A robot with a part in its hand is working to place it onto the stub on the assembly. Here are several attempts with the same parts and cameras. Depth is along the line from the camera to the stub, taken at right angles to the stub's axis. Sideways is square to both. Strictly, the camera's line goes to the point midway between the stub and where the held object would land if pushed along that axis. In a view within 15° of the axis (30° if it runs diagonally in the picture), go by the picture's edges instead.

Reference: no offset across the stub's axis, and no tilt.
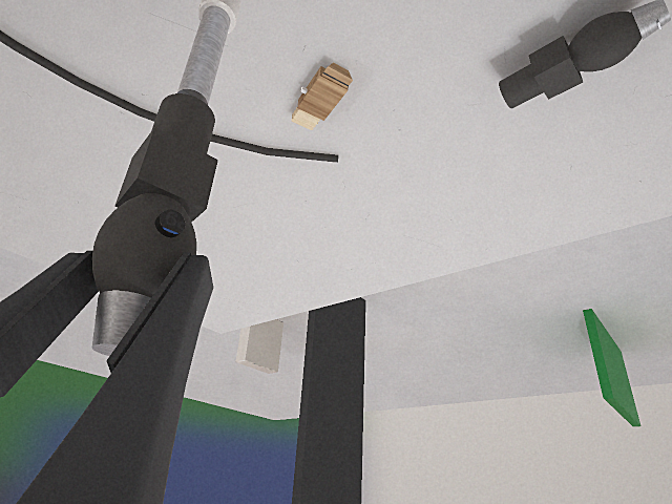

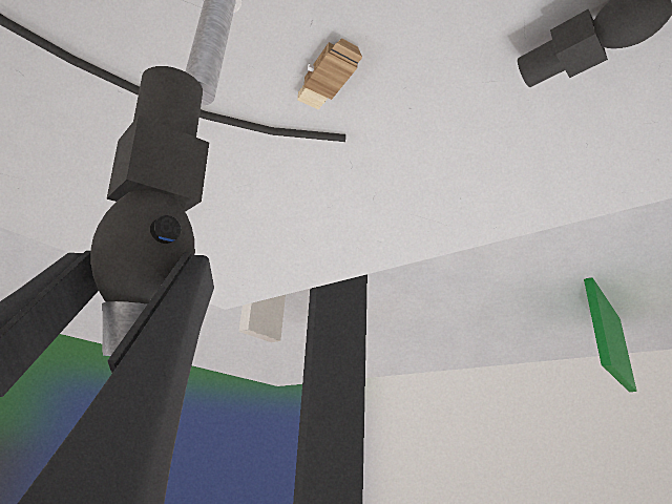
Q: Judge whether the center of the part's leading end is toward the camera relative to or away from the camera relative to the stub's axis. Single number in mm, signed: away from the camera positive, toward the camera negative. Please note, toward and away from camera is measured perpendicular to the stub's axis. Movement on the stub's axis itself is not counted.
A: -1.6

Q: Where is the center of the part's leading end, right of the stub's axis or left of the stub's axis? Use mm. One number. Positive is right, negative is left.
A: -7.3

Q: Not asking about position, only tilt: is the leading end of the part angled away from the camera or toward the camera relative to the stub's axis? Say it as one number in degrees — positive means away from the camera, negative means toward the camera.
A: -8.4

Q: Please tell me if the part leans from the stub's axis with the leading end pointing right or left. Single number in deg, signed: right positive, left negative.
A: -4.5

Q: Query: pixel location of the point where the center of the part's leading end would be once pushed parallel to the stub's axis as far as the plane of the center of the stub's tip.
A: (174, 81)

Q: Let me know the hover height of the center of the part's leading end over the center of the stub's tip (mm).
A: 1.5 mm

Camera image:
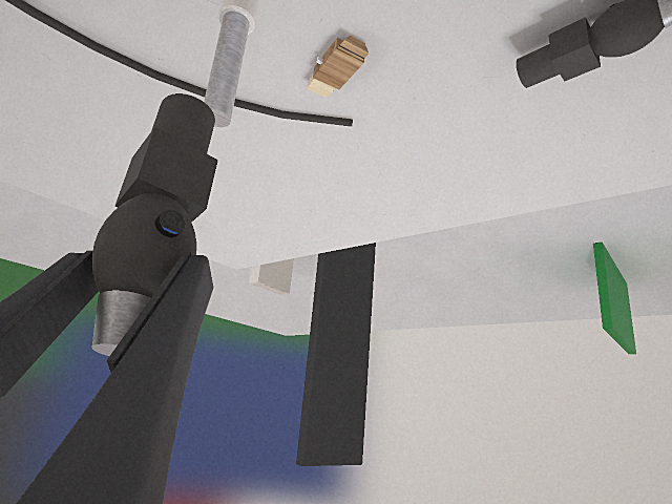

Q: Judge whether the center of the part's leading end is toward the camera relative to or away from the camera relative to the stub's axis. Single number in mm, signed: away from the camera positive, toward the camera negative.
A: -9.2

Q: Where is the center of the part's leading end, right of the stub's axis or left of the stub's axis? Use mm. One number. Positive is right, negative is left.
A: -8.9

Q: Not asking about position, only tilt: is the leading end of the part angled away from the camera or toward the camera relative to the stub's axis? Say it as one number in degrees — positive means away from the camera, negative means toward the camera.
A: 9.8

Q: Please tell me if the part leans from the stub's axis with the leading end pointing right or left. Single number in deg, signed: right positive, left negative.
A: 2.0

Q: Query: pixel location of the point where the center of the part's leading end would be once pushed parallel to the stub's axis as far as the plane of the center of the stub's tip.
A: (192, 95)

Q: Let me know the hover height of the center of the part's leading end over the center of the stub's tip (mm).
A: 7.4 mm

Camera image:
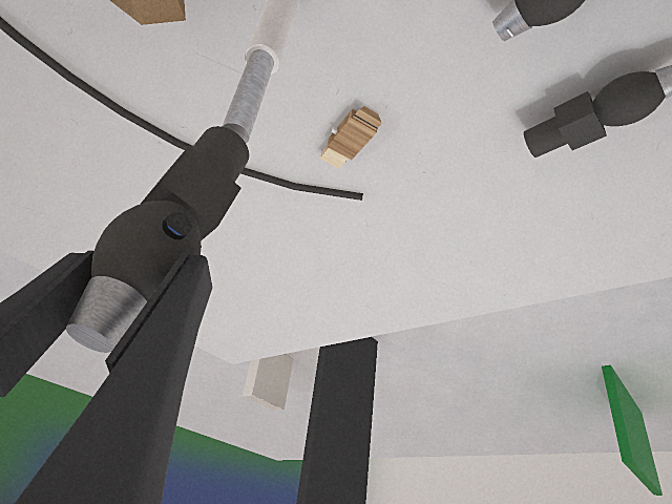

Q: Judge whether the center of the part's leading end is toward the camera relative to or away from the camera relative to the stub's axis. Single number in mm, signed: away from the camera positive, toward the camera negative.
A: 0.9

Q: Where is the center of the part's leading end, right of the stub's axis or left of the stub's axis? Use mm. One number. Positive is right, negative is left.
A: -1.3

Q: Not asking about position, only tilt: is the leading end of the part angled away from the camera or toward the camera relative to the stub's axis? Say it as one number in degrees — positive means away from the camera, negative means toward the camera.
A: 4.8

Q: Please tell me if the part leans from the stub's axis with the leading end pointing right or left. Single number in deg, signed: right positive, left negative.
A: 9.7

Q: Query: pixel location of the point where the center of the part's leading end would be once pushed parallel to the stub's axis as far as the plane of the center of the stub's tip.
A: (230, 135)

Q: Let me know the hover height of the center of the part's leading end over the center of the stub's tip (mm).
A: 6.7 mm

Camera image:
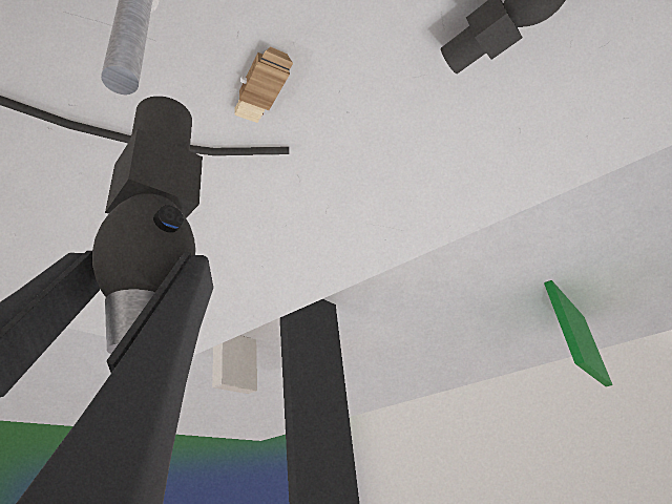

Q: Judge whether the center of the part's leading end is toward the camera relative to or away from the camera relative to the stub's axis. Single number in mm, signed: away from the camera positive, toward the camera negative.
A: 9.3

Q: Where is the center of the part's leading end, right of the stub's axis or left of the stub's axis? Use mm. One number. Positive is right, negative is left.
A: 13.9

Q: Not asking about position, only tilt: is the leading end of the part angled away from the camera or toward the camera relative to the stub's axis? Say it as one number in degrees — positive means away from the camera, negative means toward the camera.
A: -0.4

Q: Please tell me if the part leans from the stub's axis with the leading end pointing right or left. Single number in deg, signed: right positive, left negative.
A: 0.7

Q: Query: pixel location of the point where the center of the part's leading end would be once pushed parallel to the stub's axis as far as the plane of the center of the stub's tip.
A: (164, 116)

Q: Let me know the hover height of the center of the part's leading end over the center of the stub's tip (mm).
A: 0.3 mm

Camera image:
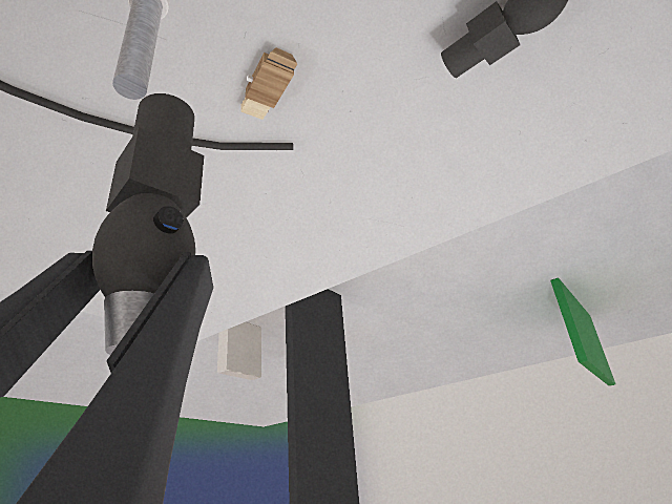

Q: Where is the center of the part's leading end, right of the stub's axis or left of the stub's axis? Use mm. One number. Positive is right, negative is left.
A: 12.0

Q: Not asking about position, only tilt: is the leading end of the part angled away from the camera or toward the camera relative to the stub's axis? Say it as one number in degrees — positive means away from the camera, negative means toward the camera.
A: 0.0

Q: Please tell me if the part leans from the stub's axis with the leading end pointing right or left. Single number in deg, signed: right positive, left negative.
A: 0.0

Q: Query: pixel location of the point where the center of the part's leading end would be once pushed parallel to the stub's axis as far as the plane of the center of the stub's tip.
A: (169, 97)

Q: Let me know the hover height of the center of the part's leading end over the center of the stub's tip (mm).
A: 7.7 mm

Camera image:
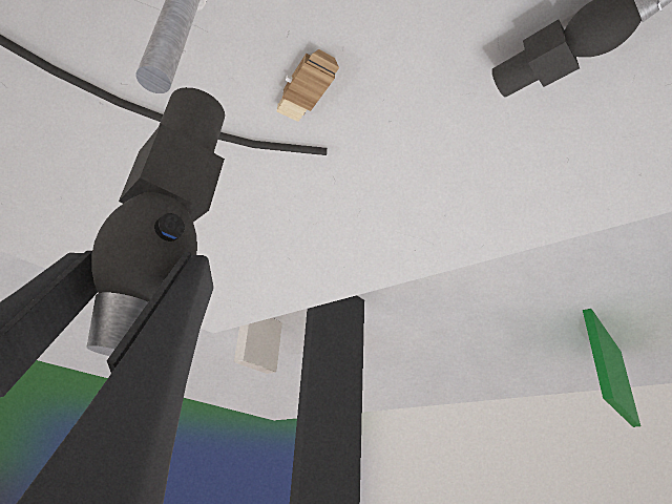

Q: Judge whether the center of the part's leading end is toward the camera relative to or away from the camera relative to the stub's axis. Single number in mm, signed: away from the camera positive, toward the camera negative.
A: 1.4

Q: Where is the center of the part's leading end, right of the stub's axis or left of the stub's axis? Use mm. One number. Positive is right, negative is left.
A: 14.4

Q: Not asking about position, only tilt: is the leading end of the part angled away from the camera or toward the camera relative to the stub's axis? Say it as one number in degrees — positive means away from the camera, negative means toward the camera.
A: -4.9

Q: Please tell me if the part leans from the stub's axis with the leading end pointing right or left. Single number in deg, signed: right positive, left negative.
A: 2.3

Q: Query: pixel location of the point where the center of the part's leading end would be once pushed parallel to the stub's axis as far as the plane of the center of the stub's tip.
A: (199, 103)

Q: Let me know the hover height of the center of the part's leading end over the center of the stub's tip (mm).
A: 2.1 mm

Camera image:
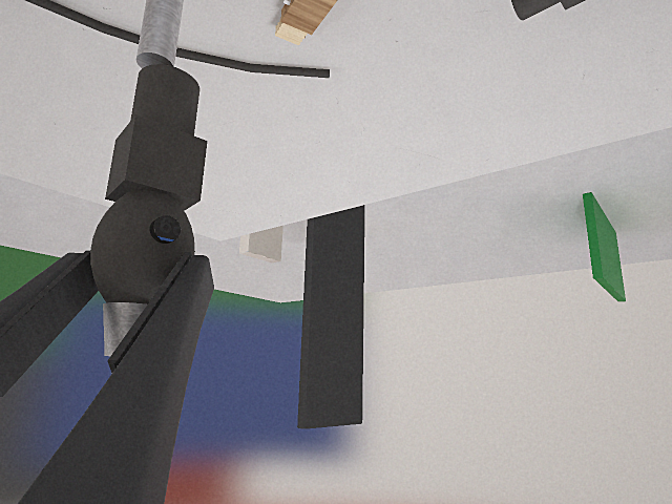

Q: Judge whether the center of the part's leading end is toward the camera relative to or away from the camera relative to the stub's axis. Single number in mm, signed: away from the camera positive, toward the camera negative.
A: 2.2

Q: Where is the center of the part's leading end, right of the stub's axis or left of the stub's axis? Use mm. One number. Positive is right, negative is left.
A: 4.6

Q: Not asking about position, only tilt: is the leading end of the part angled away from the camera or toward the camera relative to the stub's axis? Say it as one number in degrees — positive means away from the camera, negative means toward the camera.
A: 0.0

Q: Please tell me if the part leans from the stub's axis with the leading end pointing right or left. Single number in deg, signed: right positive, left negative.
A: 0.1

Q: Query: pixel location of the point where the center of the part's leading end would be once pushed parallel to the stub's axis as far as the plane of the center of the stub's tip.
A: (171, 73)

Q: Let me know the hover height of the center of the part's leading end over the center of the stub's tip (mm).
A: 3.2 mm
